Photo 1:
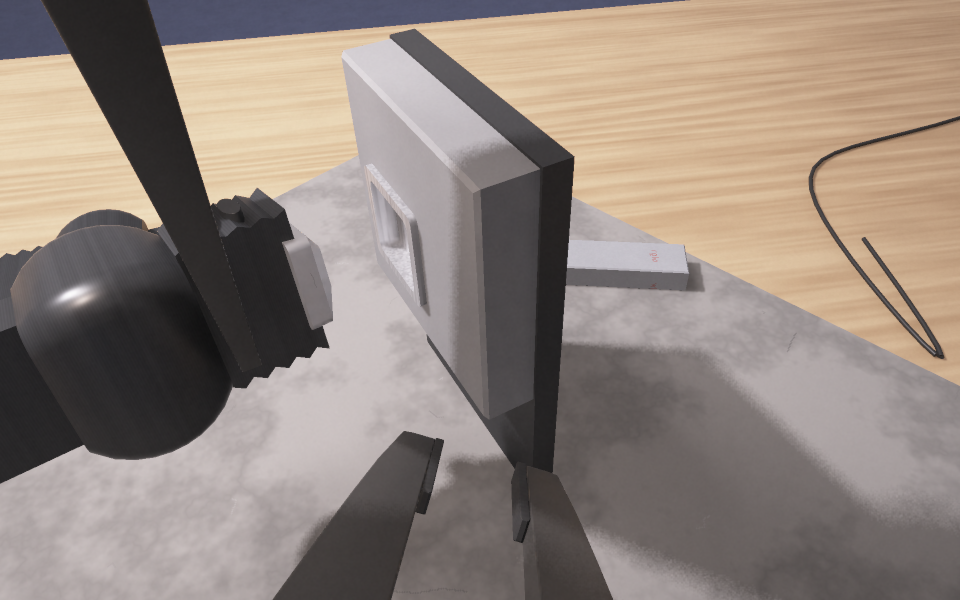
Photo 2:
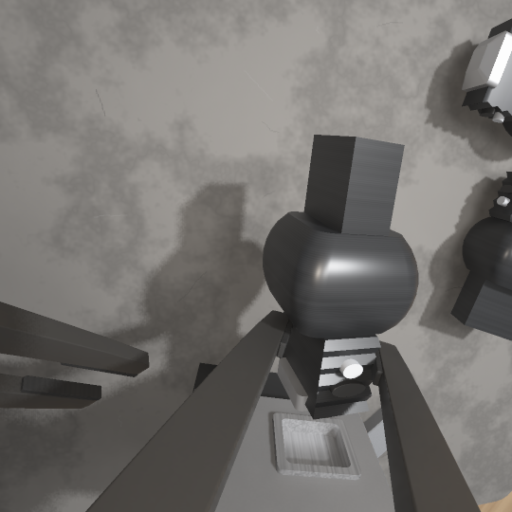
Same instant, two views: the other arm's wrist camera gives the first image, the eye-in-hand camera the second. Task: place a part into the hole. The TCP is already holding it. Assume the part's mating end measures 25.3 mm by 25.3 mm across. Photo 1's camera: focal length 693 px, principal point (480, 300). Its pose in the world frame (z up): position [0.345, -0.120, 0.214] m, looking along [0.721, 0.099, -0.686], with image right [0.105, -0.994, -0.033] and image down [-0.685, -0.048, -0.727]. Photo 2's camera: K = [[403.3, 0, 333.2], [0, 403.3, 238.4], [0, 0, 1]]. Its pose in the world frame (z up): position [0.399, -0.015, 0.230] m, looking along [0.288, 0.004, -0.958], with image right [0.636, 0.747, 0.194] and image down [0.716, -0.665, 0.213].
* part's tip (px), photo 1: (316, 260)
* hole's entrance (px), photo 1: (392, 236)
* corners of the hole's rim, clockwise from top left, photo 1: (369, 178), (405, 224), (414, 294), (380, 247)
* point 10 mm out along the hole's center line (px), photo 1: (359, 247)
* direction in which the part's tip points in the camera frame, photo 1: [0.82, -0.40, 0.42]
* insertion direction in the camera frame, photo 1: [0.88, -0.35, 0.33]
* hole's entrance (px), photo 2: (314, 441)
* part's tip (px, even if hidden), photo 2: (316, 395)
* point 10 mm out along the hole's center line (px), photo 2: (320, 419)
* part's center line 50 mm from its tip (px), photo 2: (336, 267)
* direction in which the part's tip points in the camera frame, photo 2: [-0.14, 0.97, 0.21]
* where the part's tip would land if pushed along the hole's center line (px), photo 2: (301, 450)
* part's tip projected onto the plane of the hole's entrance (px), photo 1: (398, 231)

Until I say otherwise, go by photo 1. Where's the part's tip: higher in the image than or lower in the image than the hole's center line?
higher

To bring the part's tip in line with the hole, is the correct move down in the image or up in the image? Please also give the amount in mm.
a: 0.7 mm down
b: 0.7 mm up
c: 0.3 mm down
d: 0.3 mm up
a

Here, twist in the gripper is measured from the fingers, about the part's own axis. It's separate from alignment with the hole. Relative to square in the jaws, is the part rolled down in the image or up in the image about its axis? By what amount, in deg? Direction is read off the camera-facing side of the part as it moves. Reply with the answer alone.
up, 27 deg

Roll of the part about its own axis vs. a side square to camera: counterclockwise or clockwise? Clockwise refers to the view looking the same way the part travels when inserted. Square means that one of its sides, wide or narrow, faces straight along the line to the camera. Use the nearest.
clockwise

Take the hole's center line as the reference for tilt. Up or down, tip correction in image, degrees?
Down 3°

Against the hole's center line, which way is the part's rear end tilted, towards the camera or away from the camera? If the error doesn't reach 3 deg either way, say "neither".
towards

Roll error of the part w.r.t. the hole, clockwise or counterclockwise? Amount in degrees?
counterclockwise, 13 deg

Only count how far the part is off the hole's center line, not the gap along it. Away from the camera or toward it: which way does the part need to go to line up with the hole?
away

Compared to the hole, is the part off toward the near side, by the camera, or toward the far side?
Toward the near side, 8.6 mm.

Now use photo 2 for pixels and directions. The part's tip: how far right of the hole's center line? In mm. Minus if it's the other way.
-4.0

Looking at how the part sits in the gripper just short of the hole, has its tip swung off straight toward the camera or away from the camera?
Its tip has swung 3° away from the camera.

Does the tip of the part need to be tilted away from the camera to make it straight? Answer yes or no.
no
